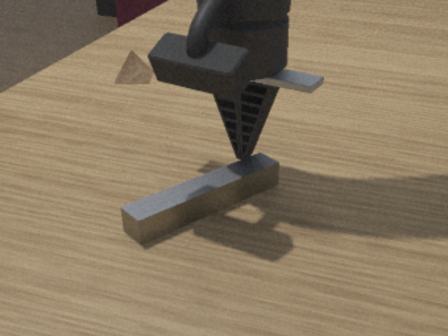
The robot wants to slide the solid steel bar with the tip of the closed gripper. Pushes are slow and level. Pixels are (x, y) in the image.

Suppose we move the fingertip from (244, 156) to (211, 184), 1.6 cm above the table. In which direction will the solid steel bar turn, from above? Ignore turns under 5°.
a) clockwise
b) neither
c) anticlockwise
a
